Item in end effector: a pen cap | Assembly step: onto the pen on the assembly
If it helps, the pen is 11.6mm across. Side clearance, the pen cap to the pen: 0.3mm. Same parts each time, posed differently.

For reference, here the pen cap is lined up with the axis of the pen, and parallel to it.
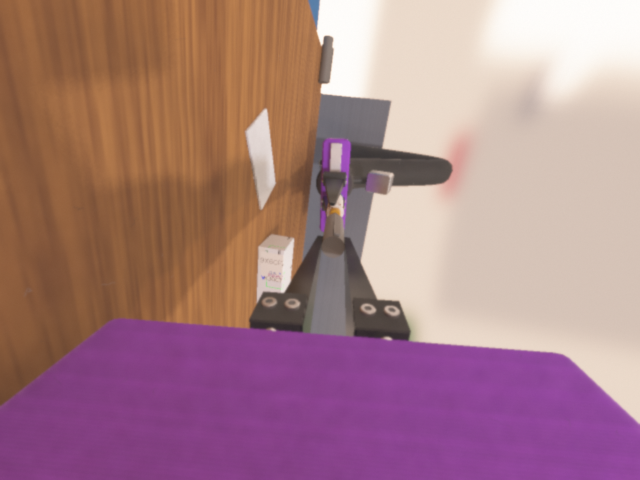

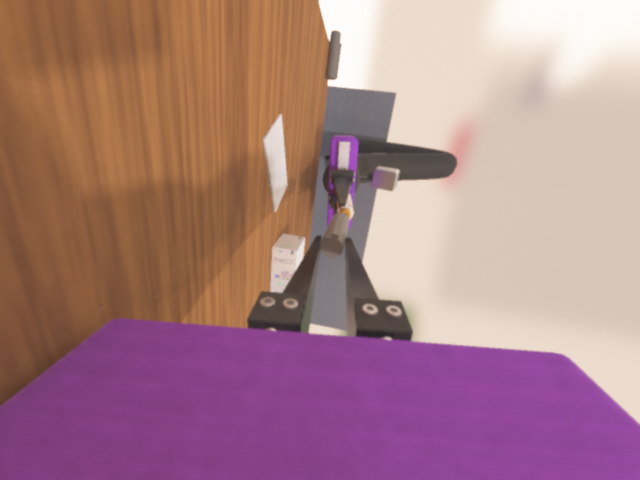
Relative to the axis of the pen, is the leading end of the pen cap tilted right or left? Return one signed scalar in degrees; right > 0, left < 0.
+6

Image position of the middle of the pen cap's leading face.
[340, 220]

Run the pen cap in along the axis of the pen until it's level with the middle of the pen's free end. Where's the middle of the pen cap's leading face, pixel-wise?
[340, 212]

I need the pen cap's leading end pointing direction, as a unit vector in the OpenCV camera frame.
[0.18, -0.39, 0.90]

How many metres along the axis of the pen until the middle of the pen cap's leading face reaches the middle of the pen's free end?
Hard to tell from this far: about 0.0150 to 0.0410 m. A closer look would help.

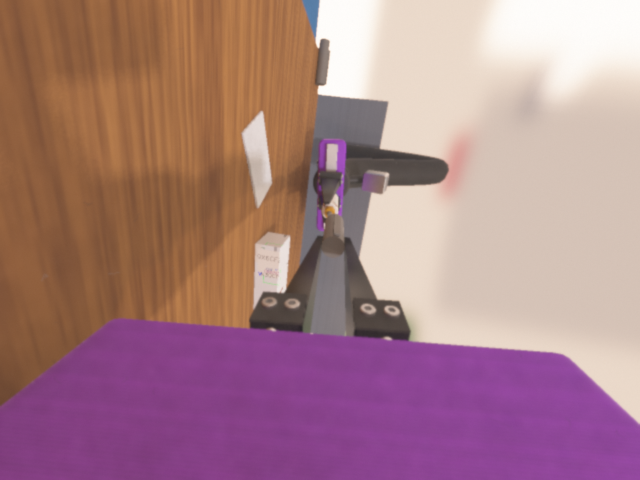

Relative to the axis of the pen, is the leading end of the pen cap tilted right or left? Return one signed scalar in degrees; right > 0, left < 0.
0

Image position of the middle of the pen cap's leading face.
[334, 222]

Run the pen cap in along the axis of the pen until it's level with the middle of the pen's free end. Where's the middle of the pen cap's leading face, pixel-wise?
[334, 214]

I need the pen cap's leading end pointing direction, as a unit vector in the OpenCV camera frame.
[0.07, -0.37, 0.93]

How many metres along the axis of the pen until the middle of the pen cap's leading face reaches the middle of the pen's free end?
Hard to tell from this far: about 0.0160 to 0.0420 m. A closer look would help.

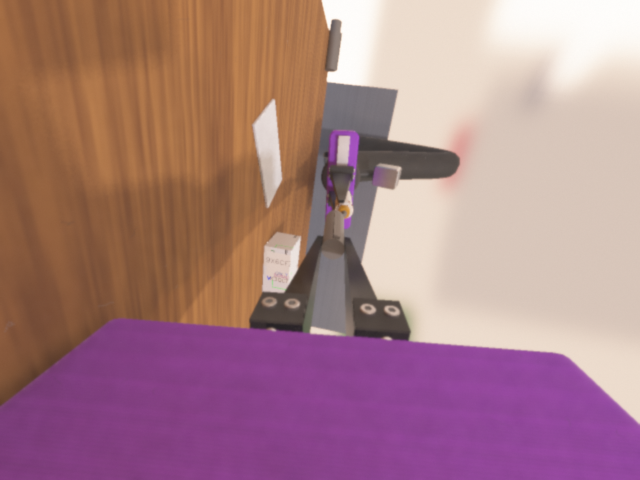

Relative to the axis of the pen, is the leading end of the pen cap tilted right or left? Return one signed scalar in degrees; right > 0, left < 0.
0

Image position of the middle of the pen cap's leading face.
[334, 218]

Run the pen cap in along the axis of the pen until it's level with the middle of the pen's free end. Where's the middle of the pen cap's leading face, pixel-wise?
[334, 216]

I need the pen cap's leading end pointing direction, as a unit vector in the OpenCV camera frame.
[0.08, -0.44, 0.89]

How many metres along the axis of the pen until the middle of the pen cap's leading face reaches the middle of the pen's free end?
Hard to tell from this far: about 0.0000 to 0.0230 m. A closer look would help.

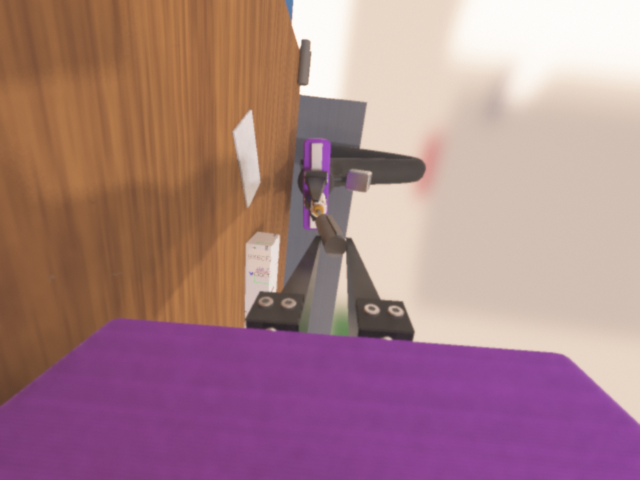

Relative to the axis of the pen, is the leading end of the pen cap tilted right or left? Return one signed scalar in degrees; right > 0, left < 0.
-7

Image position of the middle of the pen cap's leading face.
[324, 222]

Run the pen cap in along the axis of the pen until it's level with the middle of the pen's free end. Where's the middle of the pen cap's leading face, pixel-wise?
[323, 213]

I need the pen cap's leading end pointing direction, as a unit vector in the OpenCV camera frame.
[-0.13, -0.36, 0.92]

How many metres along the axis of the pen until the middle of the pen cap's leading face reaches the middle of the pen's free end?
Hard to tell from this far: about 0.0210 to 0.0470 m. A closer look would help.

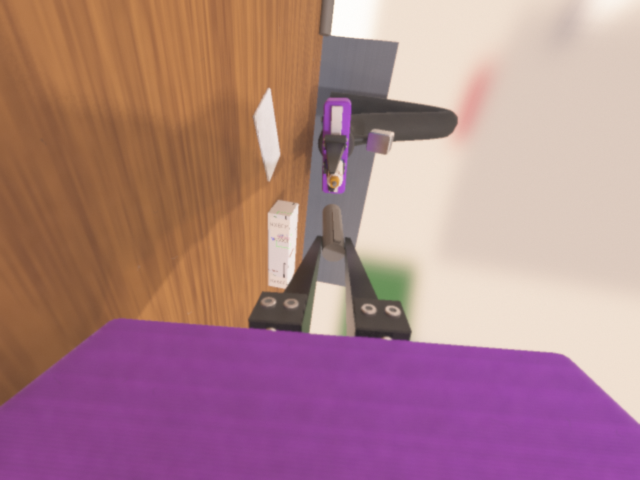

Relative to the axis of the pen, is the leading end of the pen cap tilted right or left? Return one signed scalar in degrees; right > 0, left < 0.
-4

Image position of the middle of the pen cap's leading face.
[331, 211]

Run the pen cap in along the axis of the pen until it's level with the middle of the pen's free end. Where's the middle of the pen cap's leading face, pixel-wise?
[334, 186]

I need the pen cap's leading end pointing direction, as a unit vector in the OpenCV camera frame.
[0.02, -0.59, 0.81]

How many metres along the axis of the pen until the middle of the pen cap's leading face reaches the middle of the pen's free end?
Hard to tell from this far: about 0.0500 to 0.0790 m. A closer look would help.

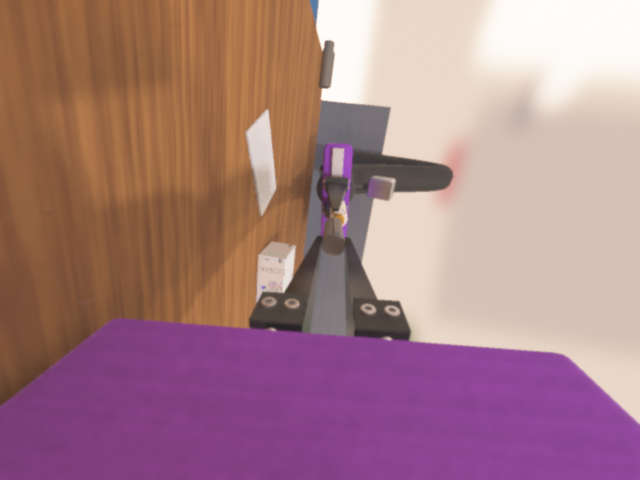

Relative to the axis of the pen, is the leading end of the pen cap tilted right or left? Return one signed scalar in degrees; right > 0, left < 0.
-1

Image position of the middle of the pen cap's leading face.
[332, 225]

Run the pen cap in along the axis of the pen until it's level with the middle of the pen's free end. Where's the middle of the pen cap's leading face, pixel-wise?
[332, 224]

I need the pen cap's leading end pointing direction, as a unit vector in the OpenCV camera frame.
[0.04, -0.29, 0.96]

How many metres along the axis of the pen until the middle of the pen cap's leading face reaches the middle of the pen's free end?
Hard to tell from this far: about 0.0000 to 0.0190 m. A closer look would help.

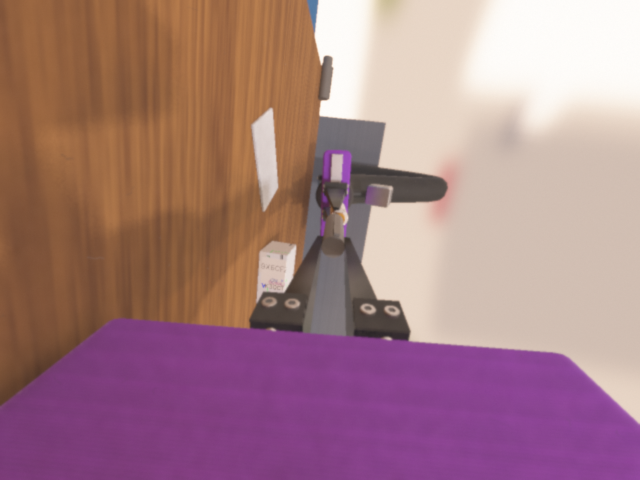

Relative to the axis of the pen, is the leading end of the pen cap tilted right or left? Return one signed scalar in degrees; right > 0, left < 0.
+1

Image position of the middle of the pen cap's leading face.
[334, 222]

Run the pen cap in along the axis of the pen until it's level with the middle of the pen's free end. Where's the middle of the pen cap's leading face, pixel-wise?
[334, 220]

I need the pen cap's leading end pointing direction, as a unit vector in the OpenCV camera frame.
[0.07, -0.37, 0.93]

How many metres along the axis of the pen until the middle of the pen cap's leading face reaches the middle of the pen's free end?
Hard to tell when looking along the axis: about 0.0000 to 0.0230 m. A side view would settle it.
